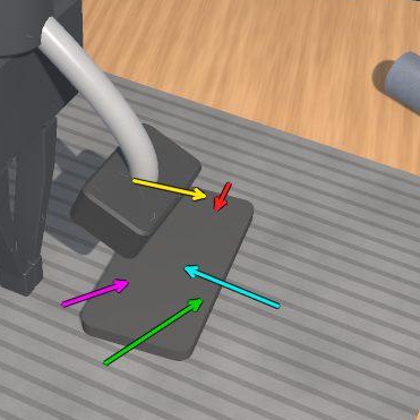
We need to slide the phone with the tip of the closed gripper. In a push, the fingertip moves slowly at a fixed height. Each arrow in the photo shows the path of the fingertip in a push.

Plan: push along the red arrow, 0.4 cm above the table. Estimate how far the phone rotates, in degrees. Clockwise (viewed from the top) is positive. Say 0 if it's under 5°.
0
